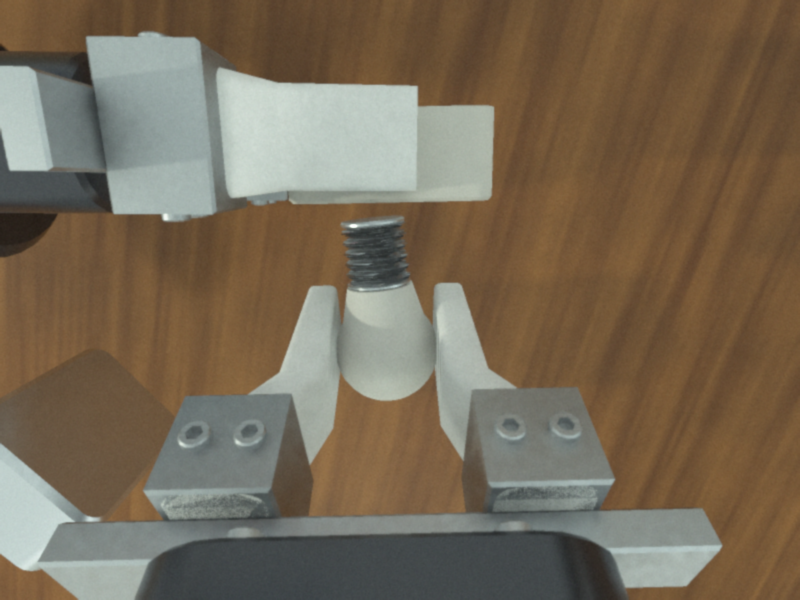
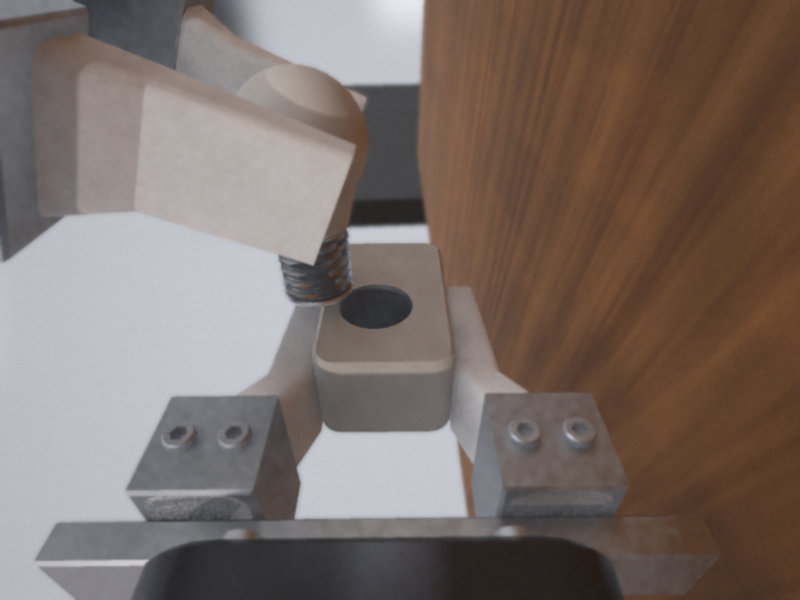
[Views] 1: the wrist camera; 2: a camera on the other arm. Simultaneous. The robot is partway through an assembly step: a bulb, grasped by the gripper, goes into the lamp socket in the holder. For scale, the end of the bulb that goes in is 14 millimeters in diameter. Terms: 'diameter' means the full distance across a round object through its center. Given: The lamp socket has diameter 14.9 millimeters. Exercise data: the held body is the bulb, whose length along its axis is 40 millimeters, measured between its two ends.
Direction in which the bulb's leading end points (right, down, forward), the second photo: [0.02, 0.84, 0.54]
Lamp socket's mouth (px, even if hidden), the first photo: [371, 200]
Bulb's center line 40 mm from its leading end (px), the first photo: [392, 394]

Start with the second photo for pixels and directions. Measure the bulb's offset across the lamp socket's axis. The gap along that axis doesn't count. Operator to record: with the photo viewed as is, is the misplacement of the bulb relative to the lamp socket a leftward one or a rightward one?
Leftward

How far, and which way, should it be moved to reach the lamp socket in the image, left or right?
11 mm right
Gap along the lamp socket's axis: 3 mm
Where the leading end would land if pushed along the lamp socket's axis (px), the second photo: [320, 303]
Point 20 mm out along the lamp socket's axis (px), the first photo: [374, 285]
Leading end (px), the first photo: [372, 219]
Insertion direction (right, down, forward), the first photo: [-0.02, -0.96, -0.26]
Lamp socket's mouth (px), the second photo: [375, 305]

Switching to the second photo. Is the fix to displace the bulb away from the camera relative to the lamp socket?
No

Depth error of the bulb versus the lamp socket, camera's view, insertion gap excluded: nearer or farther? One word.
farther
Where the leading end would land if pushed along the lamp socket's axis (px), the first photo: [371, 203]
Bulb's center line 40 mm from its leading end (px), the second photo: [289, 65]
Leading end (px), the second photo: [319, 290]
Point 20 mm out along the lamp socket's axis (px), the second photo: [371, 214]

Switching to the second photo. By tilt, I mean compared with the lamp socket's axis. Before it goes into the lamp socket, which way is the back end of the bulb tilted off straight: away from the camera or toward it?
The back end is tilted 4° away from the camera.

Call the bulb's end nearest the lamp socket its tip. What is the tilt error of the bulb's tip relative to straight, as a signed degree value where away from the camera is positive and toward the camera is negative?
-4°

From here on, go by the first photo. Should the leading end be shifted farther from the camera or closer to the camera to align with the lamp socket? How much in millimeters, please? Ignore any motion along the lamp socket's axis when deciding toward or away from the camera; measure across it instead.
Farther, 11 mm
